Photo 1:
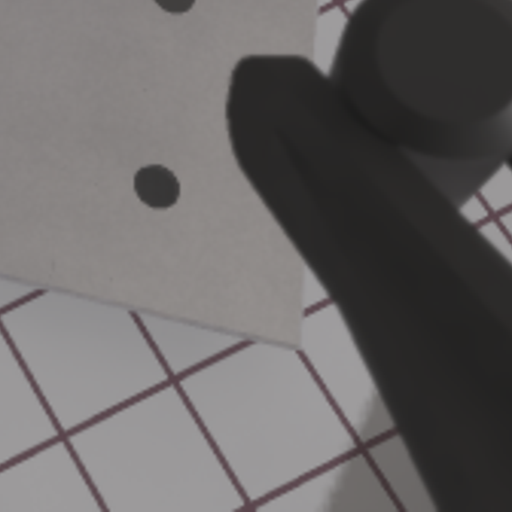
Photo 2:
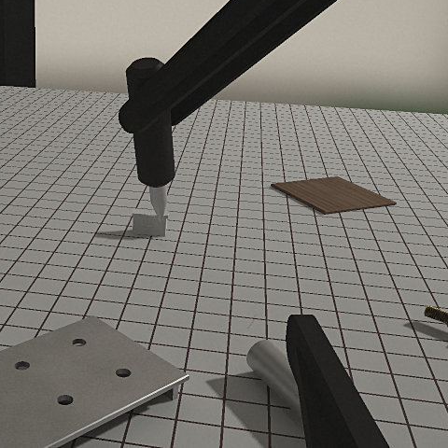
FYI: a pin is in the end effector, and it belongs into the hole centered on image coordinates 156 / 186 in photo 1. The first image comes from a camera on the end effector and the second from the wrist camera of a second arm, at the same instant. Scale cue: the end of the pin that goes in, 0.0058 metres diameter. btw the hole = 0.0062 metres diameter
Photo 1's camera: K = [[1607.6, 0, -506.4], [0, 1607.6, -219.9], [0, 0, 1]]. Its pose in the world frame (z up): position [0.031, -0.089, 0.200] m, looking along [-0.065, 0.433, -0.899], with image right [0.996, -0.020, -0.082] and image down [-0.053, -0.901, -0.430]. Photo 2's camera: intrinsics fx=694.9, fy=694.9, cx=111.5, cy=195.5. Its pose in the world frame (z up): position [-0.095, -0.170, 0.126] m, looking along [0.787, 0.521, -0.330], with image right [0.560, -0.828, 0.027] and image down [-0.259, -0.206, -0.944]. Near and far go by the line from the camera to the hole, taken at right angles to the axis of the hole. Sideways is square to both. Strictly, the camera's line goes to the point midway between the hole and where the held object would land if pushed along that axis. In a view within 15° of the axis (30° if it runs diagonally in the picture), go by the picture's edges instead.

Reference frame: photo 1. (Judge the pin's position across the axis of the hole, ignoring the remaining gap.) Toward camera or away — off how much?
9.2 mm toward the camera.
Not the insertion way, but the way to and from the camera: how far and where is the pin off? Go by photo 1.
9.2 mm too close to the camera
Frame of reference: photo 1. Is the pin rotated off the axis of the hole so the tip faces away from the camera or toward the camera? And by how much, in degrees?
Away, 15.7 degrees
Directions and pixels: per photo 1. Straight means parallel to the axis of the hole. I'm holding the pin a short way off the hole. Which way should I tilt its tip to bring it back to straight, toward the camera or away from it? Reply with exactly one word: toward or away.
toward
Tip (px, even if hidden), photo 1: (364, 199)
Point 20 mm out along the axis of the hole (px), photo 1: (202, 154)
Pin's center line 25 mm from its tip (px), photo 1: (392, 151)
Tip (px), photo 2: (161, 221)
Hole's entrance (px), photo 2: (123, 372)
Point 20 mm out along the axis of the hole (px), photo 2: (124, 328)
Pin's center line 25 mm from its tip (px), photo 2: (155, 159)
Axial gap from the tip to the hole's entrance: 68.4 mm
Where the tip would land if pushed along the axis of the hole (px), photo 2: (151, 389)
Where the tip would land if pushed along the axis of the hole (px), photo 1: (157, 299)
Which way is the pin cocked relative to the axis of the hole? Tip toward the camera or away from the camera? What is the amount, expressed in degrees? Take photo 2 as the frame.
Away, 15.2 degrees
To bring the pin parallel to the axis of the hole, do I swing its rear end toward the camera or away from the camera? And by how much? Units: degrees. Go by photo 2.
Away, 15.2 degrees
